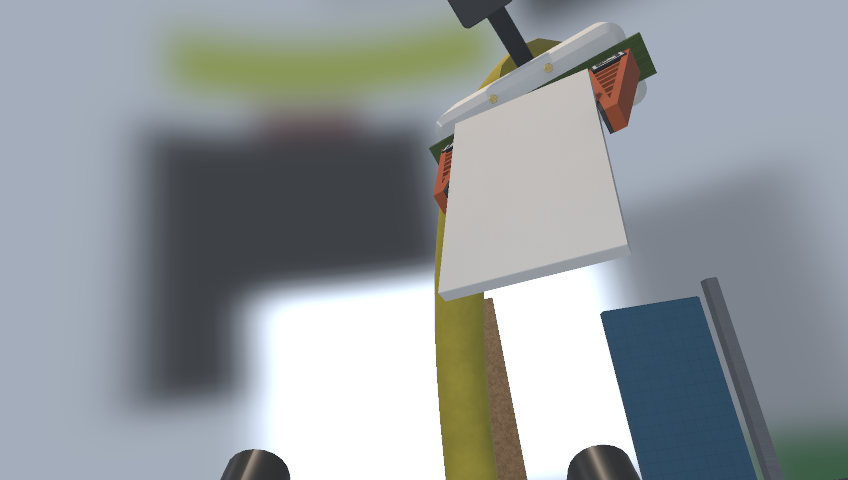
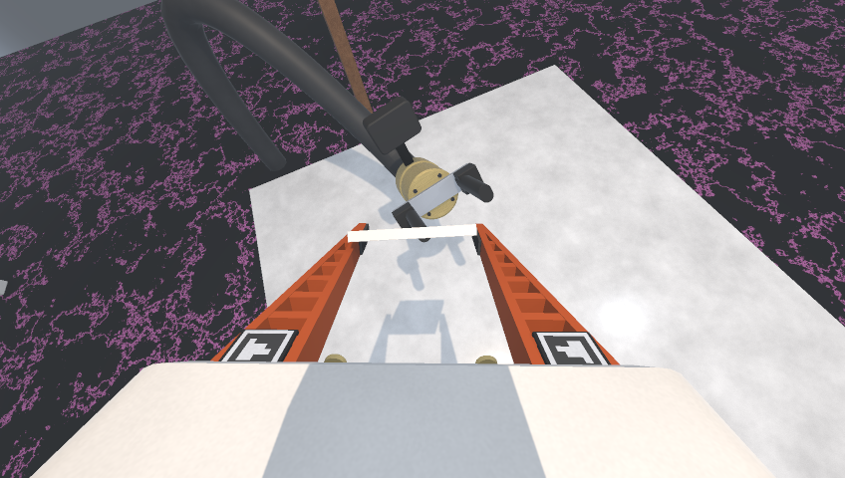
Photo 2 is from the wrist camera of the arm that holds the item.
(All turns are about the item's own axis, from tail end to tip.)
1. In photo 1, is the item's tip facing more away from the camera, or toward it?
Toward
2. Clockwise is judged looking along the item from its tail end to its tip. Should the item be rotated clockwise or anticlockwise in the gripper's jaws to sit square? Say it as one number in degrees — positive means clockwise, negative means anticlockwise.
3
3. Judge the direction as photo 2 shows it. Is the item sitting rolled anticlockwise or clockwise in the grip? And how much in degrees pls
Anticlockwise, 3°
